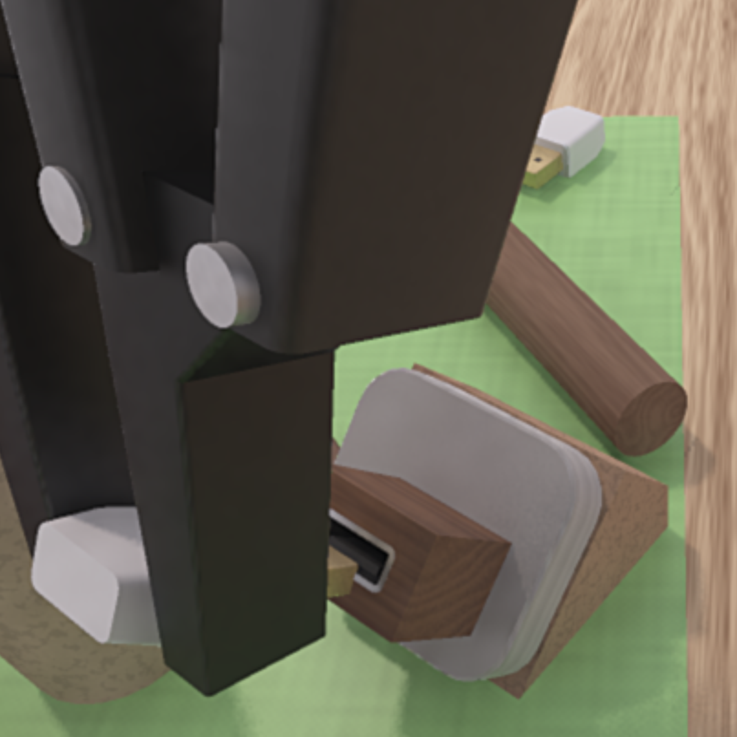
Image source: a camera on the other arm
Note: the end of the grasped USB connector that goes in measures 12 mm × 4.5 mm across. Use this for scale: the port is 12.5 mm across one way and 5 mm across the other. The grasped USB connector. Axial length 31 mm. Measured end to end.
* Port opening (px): (351, 549)
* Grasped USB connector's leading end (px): (323, 559)
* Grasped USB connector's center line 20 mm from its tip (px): (180, 572)
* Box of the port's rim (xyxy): [313, 513, 390, 587]
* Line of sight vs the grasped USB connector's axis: 48°
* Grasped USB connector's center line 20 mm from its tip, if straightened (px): (187, 551)
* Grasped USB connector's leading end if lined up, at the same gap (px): (333, 548)
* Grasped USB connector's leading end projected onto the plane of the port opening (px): (341, 560)
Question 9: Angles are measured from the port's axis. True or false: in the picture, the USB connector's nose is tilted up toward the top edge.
True
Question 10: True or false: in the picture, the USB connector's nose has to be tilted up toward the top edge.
False
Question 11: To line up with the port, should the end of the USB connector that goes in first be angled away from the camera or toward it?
away
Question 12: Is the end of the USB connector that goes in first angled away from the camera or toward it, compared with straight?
toward
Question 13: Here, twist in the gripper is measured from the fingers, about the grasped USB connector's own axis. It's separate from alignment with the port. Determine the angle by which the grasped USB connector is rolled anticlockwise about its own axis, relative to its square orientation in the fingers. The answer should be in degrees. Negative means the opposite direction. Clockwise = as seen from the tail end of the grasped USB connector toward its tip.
0
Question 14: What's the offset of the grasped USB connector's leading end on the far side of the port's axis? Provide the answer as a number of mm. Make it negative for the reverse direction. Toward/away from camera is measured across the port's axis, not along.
1.5
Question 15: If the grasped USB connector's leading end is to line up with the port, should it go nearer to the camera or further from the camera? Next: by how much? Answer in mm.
1.5 mm nearer
